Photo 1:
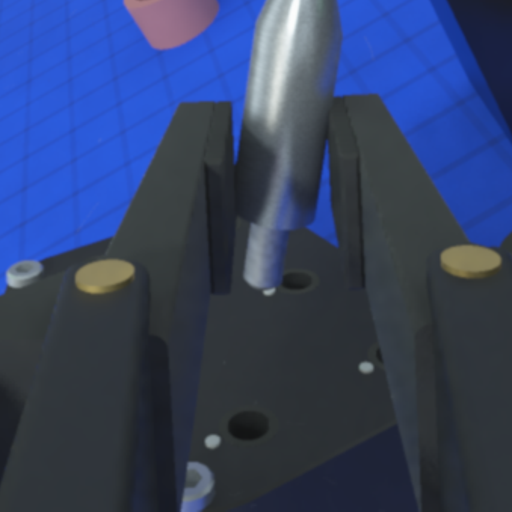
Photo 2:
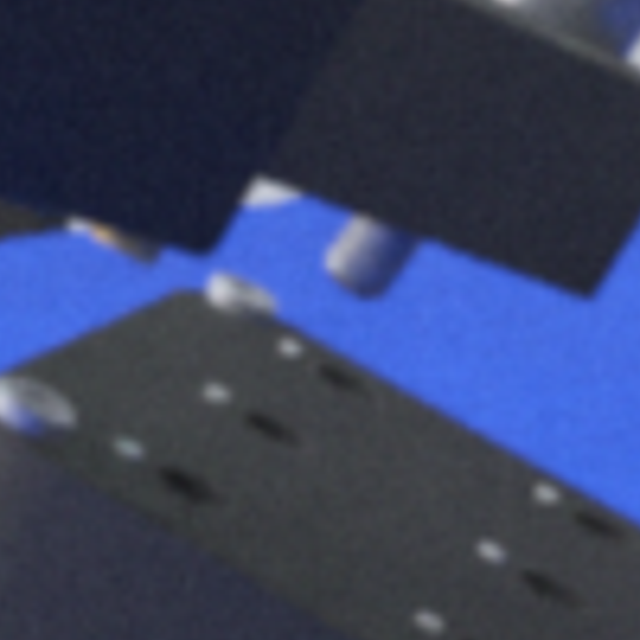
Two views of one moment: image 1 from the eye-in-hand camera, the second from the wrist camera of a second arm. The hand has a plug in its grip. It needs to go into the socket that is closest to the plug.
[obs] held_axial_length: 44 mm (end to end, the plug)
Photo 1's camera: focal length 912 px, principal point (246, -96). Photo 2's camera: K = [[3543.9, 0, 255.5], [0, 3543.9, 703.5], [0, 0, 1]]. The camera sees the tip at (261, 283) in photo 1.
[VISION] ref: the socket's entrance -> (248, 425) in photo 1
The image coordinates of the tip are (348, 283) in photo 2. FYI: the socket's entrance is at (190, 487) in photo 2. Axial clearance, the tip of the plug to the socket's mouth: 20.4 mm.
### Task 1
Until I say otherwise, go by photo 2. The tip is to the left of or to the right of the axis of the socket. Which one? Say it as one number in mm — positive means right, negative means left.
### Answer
3.6
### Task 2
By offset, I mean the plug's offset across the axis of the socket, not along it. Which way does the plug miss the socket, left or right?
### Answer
right
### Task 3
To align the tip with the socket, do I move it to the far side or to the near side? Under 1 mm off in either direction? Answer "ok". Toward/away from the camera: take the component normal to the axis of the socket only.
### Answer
ok
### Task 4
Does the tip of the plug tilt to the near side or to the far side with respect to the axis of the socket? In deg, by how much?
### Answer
Far side, 6 degrees
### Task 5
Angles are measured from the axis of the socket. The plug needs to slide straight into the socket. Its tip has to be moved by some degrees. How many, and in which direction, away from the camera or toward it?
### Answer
6 degrees, toward the camera.
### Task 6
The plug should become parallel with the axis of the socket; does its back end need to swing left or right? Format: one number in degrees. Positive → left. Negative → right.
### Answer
10
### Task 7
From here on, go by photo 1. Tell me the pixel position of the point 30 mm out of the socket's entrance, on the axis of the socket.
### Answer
(236, 227)
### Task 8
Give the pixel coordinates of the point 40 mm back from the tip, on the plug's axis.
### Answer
(302, 9)
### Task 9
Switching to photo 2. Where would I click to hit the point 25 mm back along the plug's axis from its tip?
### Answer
(546, 27)
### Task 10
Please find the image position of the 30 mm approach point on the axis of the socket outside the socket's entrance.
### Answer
(364, 151)
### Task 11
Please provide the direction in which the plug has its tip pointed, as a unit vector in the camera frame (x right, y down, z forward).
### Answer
[-0.58, 0.71, 0.41]
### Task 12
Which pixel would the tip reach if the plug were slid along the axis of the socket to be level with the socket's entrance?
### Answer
(229, 509)
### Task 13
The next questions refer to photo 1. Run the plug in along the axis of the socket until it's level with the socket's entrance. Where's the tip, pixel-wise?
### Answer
(269, 415)
